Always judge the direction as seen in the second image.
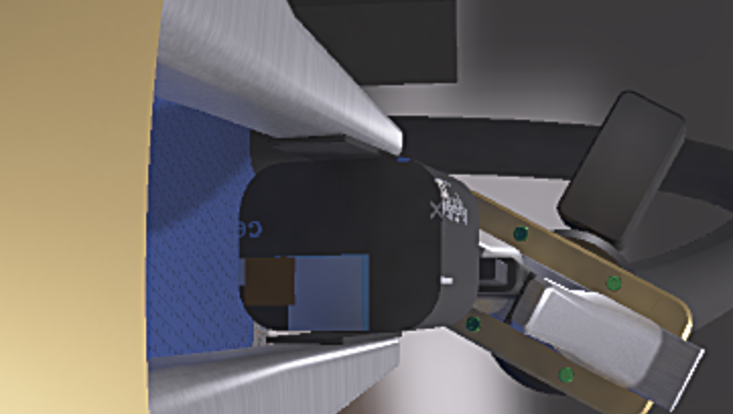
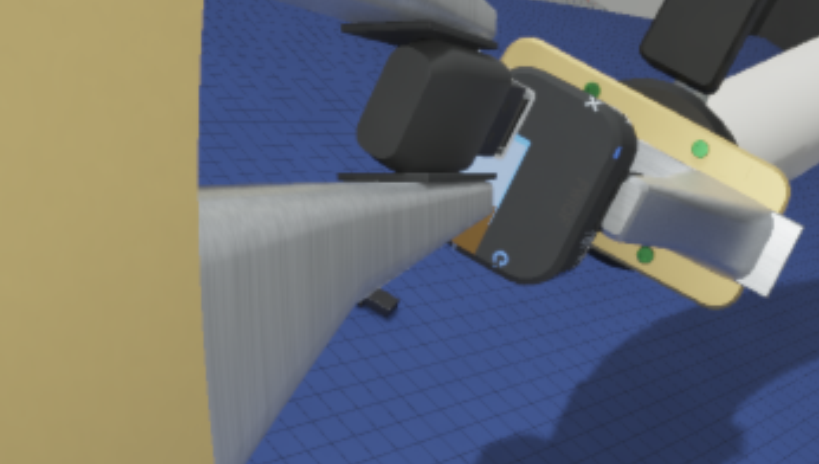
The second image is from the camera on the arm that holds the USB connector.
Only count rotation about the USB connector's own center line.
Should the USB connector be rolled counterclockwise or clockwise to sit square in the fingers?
counterclockwise
